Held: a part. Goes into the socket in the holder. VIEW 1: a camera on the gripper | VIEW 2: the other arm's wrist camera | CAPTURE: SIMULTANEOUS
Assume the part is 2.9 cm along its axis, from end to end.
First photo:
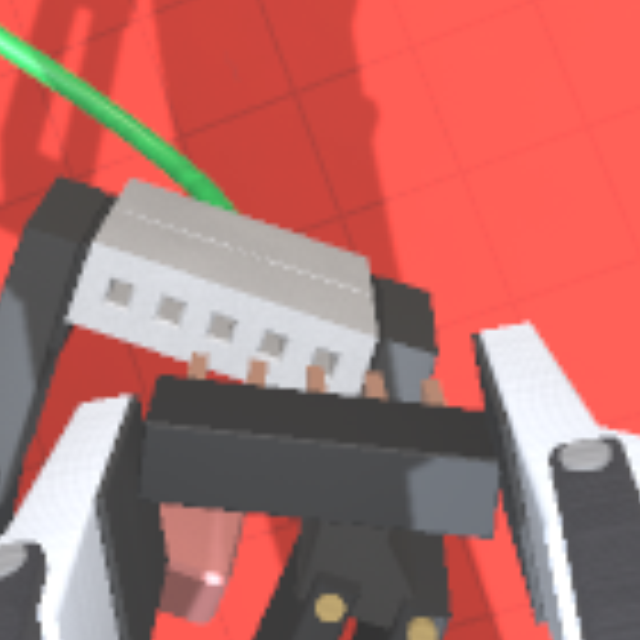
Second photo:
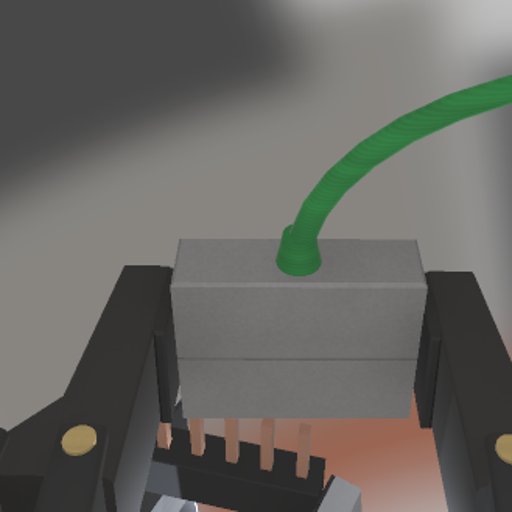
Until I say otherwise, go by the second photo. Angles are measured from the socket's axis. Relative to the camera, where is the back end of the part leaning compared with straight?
Away from the camera

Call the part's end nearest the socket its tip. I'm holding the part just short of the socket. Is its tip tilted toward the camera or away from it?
Toward the camera.

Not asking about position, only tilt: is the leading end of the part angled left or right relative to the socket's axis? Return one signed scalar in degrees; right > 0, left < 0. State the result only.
+1
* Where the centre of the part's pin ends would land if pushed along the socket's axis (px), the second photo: (229,380)

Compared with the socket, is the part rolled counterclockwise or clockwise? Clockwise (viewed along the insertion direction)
Counterclockwise
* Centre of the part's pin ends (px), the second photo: (231,414)
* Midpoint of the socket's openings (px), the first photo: (221,329)
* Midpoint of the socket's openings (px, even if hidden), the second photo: (296,391)

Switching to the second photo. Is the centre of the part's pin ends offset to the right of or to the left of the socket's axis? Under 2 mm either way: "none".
Left

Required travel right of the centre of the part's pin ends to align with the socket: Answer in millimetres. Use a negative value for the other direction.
+14
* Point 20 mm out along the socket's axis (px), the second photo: (294,452)
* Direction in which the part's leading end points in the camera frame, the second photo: [0.03, -0.85, -0.53]
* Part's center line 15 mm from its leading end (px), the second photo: (232,455)

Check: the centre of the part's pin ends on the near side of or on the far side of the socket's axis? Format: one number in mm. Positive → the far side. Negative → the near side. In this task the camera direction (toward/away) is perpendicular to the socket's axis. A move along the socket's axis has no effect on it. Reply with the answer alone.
+3
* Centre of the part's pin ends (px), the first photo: (314,375)
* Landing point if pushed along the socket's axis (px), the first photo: (315,343)

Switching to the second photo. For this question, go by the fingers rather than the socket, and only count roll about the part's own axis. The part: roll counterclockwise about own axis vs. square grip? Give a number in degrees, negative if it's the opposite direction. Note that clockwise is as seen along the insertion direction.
-17
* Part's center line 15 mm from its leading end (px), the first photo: (317,425)
